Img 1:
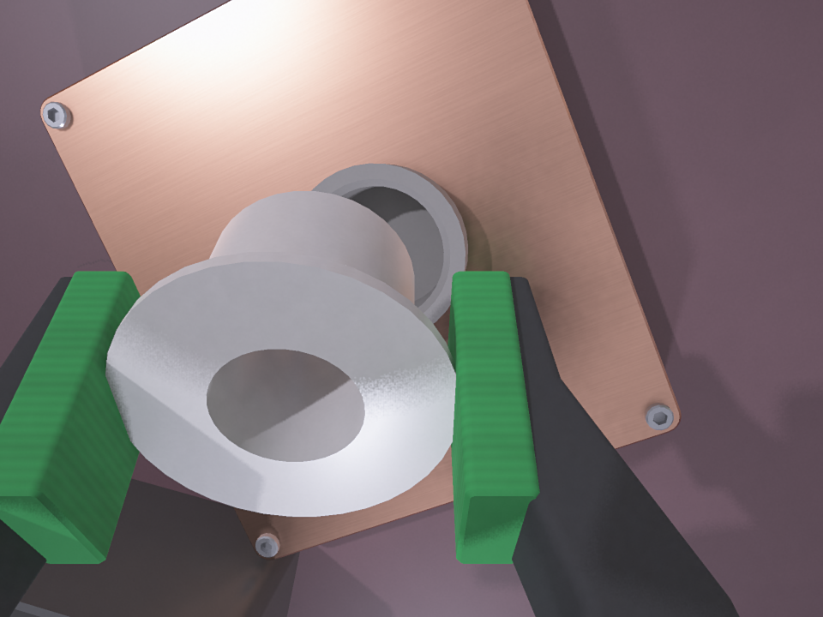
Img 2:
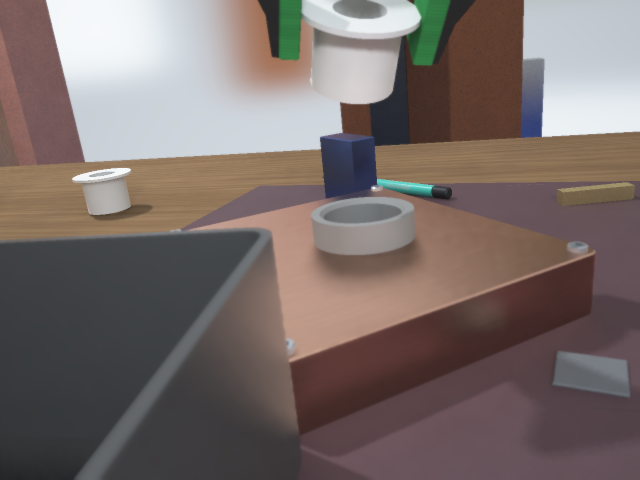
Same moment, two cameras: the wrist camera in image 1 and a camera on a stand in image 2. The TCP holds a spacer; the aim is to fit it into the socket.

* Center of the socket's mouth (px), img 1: [375, 255]
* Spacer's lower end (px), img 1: [314, 282]
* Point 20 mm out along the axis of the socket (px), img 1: [356, 267]
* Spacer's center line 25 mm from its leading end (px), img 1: [290, 390]
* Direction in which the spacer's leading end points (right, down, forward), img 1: [0.00, -0.59, 0.80]
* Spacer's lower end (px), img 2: [351, 83]
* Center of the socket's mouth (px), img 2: [362, 210]
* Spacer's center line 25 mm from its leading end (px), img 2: [358, 18]
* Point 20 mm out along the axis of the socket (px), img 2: [358, 162]
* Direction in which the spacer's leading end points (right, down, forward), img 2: [-0.06, 0.74, 0.67]
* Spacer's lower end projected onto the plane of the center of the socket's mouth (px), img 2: [361, 209]
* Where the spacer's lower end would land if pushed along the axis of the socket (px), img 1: [374, 247]

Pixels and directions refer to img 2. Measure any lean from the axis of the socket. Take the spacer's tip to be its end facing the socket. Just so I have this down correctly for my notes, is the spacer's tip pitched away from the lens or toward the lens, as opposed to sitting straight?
Away

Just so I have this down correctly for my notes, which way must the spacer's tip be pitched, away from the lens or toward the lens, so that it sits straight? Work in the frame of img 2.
Toward

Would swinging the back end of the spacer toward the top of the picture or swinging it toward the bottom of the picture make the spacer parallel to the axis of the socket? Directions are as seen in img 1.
Up
